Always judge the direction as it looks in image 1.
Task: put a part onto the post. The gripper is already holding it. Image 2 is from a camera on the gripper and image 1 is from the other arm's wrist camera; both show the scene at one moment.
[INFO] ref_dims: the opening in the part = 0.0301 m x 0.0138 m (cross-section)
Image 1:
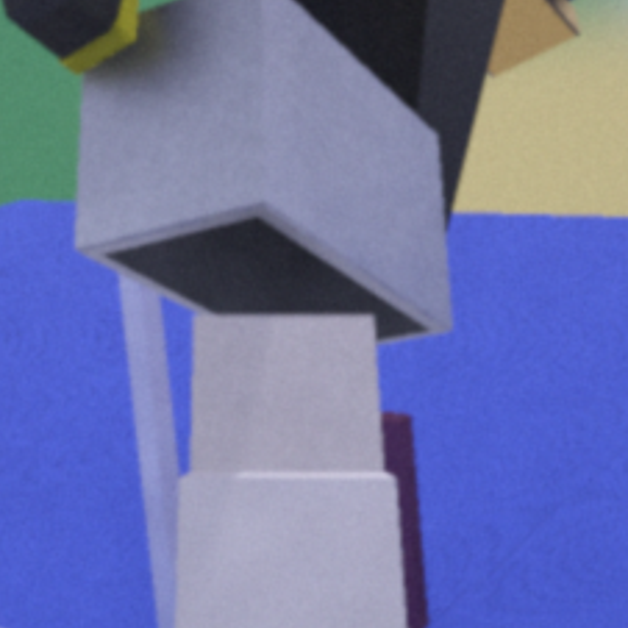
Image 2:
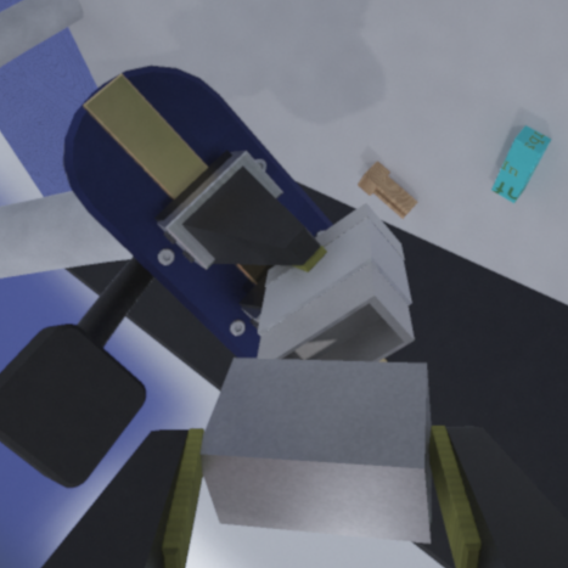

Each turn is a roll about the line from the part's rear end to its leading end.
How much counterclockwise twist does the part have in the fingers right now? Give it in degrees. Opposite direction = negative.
-9

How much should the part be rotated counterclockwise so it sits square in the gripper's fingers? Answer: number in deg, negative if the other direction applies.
+9

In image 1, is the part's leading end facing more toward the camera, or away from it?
Toward
